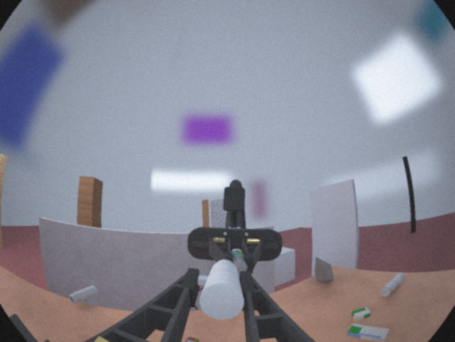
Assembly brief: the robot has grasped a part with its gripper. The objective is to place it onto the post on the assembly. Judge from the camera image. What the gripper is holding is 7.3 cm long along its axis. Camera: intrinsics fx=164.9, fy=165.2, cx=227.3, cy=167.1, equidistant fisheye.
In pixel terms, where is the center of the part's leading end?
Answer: [224, 269]

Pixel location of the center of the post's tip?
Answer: [240, 267]

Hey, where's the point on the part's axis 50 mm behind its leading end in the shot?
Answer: [222, 287]

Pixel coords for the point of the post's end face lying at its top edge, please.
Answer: [240, 261]

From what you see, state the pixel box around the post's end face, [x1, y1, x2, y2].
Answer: [233, 261, 247, 274]

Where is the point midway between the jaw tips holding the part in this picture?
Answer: [219, 280]

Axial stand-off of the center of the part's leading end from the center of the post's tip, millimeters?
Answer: Can't tell exactly when looking along the axis: roughly 0 to 10 mm. A look from the side would help.

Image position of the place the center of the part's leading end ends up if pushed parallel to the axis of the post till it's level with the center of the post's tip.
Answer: [224, 267]

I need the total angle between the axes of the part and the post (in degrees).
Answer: 0°
